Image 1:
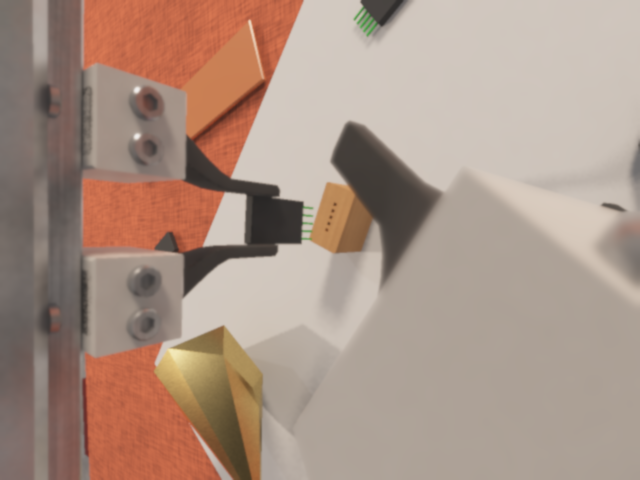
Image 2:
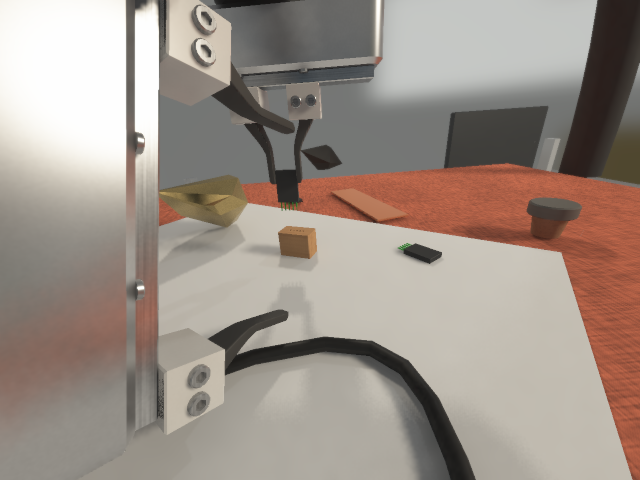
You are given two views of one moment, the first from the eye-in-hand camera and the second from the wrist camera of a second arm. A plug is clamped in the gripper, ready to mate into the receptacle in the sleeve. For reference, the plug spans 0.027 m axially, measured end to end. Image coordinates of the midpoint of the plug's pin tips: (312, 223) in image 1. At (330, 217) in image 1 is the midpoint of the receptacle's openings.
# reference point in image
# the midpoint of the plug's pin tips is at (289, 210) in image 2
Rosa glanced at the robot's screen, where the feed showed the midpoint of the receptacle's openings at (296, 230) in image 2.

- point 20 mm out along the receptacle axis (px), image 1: (294, 215)
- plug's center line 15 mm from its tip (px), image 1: (278, 221)
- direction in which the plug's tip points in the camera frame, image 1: [0.65, 0.00, 0.76]
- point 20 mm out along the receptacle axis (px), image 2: (293, 203)
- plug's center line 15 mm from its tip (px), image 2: (287, 188)
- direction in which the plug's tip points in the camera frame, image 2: [0.04, 0.93, 0.37]
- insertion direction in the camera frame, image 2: [0.06, 0.91, 0.41]
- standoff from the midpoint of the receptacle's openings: 16.8 mm
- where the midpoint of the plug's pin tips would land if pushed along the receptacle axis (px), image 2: (292, 233)
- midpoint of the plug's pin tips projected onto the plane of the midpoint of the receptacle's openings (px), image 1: (341, 224)
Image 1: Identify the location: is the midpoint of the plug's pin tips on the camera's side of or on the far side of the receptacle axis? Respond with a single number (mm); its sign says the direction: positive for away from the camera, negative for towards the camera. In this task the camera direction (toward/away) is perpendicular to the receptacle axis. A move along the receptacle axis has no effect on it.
-5.0
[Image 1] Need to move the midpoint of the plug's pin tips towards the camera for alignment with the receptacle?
no
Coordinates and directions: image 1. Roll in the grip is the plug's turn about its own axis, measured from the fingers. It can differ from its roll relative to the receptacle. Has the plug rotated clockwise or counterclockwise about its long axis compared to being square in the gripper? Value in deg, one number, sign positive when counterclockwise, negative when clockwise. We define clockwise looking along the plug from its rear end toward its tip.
0
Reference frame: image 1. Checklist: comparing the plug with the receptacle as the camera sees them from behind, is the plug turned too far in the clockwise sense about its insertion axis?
No
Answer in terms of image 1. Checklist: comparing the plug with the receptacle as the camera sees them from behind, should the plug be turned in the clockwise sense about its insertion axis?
Yes
